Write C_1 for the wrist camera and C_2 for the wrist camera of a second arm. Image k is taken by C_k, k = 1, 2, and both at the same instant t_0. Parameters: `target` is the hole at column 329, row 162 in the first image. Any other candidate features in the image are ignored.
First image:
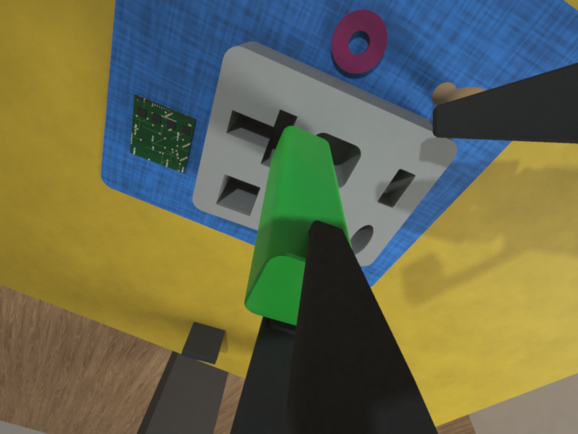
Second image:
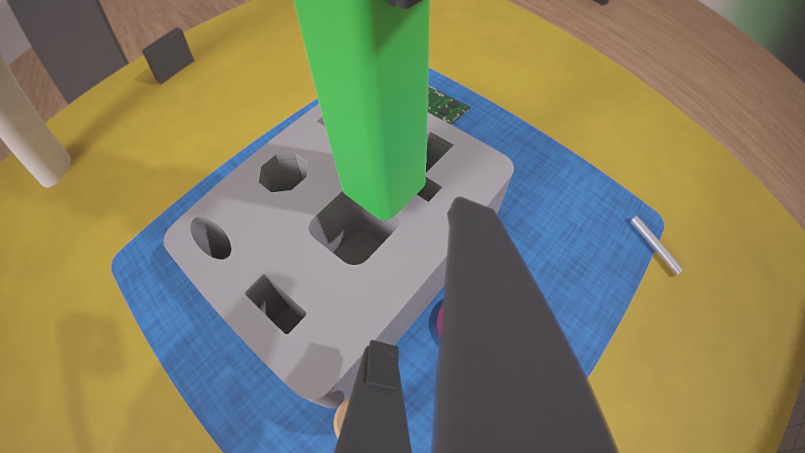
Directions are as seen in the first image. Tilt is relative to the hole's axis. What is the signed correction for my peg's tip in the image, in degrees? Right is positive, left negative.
2.6°
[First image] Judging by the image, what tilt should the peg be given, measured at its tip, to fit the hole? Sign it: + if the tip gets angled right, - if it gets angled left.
2.6°
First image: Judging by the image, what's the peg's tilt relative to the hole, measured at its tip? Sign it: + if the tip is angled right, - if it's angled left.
-2.6°
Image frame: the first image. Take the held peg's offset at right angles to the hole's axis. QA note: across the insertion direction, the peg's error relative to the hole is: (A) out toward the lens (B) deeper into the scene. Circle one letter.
A
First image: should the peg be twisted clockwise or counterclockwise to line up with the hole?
counterclockwise
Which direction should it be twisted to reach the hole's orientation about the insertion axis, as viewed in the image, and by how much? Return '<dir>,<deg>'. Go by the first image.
counterclockwise,1.8
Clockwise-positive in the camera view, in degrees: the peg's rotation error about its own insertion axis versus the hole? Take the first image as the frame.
1.8°
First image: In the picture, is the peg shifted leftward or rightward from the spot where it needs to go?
It's shifted leftward.
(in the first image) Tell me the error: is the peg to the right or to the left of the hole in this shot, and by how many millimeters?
To the left, 23.2 millimeters
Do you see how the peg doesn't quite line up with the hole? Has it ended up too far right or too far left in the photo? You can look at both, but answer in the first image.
It's ended up too far left.
